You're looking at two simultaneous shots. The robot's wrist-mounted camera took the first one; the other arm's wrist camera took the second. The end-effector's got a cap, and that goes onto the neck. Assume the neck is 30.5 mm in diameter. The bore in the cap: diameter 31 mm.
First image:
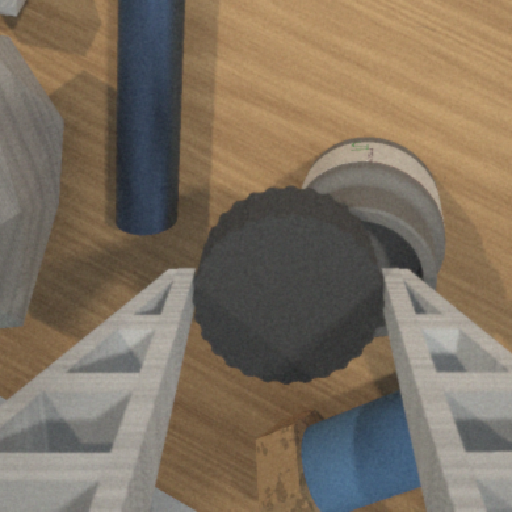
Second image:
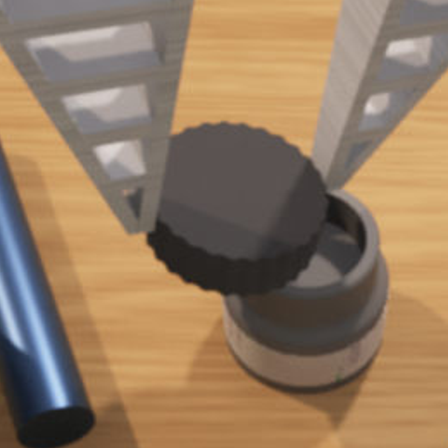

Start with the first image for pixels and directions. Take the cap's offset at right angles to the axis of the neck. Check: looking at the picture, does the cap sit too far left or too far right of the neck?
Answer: Too far left

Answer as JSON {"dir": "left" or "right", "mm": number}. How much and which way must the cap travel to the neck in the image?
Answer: {"dir": "right", "mm": 15.3}

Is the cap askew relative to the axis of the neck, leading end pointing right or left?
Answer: left

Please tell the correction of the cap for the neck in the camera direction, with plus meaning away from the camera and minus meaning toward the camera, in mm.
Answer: +1.9 mm

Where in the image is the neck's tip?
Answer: (362, 275)

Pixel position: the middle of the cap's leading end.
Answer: (288, 265)

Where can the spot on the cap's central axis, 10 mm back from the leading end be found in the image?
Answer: (288, 298)

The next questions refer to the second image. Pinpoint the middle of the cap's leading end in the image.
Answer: (230, 226)

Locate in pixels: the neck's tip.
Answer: (306, 237)

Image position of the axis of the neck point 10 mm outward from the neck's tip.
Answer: (307, 205)

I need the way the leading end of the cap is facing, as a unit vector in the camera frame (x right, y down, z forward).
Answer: [-0.21, 0.52, 0.83]

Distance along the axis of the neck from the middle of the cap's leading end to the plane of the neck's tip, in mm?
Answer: 6.0 mm

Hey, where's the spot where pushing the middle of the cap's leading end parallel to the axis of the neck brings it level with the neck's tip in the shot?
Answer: (231, 245)

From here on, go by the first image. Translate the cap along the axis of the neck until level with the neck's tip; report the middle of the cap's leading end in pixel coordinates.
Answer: (293, 249)
